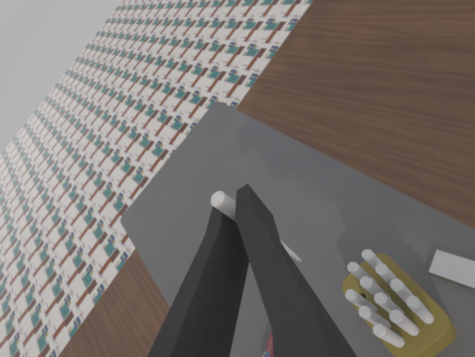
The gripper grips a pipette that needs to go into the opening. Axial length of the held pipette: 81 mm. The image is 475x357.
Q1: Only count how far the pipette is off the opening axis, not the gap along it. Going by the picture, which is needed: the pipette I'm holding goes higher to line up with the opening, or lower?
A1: lower
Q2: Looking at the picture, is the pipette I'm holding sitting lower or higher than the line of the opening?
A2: higher
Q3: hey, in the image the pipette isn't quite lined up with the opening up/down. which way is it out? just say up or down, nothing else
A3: up
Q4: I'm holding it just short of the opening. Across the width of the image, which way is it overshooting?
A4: To the left.
